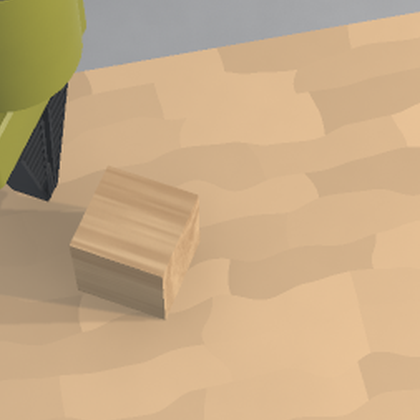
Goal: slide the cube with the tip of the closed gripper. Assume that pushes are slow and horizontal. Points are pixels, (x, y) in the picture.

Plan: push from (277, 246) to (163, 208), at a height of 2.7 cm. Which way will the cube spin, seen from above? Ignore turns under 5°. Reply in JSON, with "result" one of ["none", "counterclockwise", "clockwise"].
{"result": "counterclockwise"}
